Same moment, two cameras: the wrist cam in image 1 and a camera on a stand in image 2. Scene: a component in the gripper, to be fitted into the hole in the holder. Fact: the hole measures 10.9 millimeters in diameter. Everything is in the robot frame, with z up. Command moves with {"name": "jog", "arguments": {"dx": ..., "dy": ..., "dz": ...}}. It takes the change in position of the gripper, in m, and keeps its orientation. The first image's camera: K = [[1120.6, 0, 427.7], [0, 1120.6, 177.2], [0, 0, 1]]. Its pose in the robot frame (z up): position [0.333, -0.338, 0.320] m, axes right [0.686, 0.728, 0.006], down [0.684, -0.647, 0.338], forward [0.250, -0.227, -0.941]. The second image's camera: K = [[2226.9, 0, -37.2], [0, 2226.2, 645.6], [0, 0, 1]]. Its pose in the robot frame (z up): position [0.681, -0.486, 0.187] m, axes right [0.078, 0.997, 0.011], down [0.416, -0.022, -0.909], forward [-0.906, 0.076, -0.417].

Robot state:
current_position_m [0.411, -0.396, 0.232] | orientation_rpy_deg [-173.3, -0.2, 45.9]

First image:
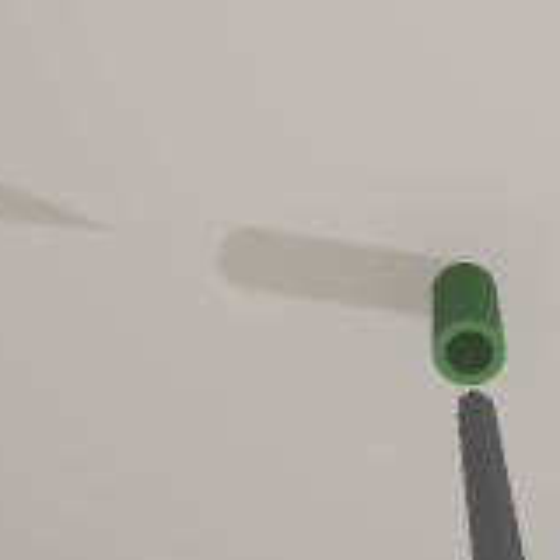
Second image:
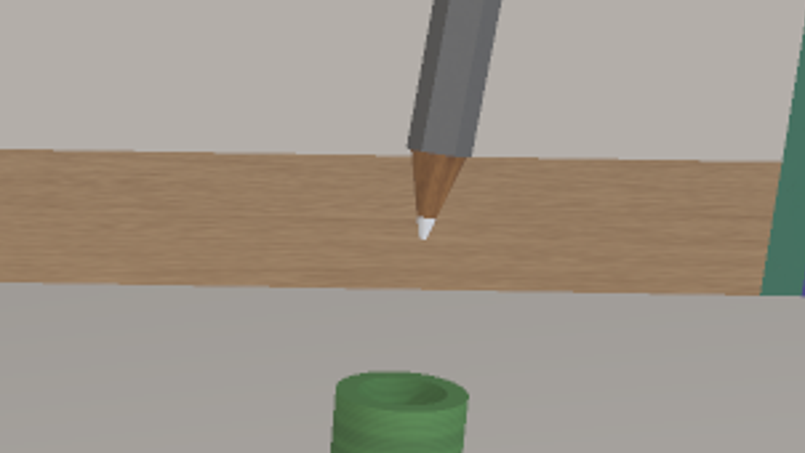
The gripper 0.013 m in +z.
{"name": "jog", "arguments": {"dx": 0.000, "dy": 0.000, "dz": 0.013}}
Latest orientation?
[-173.3, -0.2, 45.9]
